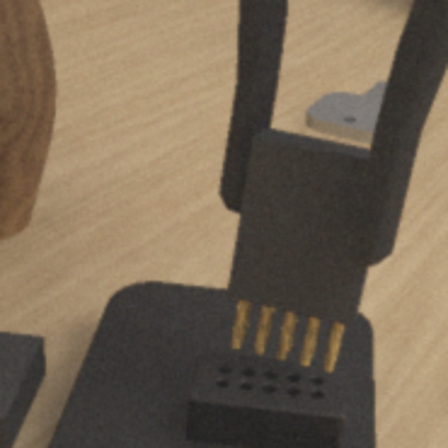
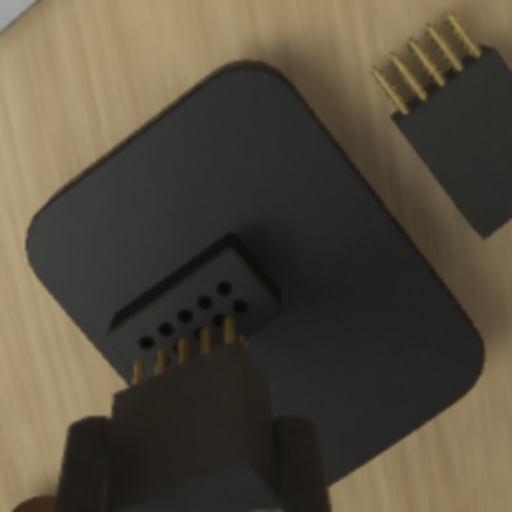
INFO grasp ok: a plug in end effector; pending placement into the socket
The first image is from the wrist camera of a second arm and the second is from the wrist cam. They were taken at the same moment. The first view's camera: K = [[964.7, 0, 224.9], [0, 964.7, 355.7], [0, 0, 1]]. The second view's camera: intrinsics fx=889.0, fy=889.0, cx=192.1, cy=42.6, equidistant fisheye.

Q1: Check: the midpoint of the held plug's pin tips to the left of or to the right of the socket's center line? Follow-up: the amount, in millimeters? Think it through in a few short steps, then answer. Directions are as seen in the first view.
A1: Tip at (283, 353), socket at (270, 381)
Gap along the axis ≈ 4.1 mm
Pushed straight in, it lands at (280, 375)
Its miss has a component of 10.1 px right
Scale that way ≈ 6.67 px/mm
Offset = 10.1 / 6.67 = 1.5 mm
Final answer: 1.5 mm right
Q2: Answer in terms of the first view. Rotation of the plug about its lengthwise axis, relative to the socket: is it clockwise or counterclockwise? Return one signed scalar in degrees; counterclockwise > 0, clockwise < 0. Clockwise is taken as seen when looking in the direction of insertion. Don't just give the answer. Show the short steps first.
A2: Across its tip, its midline runs from (234, 341) to (333, 366)
Matched to the socket, that would run from (232, 344) to (334, 362)
So it's rolled about 9° clockwise
Final answer: -9
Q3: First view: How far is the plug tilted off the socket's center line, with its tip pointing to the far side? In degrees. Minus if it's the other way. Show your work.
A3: If it were straight, the plug would be seen about 55° from end-on
It's seen about 67° from end-on
Its back end leans 67 - 55 = 12° to the far side, so its tip points to the near side
Final answer: -12
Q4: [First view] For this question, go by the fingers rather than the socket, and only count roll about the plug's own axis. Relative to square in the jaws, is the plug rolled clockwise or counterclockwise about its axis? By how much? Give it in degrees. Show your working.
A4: Across its tip, its midline runs from (234, 341) to (333, 366)
Square in the fingers, that would run from (246, 334) to (323, 374)
So it's rolled about 30° counterclockwise
Final answer: 30 degrees counterclockwise
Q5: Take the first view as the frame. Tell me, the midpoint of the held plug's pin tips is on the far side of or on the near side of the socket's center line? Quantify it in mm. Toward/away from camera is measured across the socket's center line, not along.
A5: 1.7 mm to the far side
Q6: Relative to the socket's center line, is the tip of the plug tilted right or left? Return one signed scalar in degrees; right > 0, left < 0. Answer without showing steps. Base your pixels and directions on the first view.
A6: -4
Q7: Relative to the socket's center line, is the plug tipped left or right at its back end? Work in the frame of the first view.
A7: Right
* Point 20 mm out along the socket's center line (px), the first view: (282, 264)
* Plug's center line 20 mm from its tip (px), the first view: (309, 224)
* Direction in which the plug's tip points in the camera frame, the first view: [-0.16, 0.90, 0.41]
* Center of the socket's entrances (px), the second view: (193, 325)
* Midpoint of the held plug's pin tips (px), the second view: (190, 351)
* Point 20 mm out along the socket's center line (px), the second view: (182, 386)
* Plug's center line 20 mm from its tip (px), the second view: (190, 445)
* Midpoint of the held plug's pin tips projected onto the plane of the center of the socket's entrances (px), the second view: (192, 340)
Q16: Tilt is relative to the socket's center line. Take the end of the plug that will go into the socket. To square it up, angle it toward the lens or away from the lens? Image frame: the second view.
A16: Away from the lens
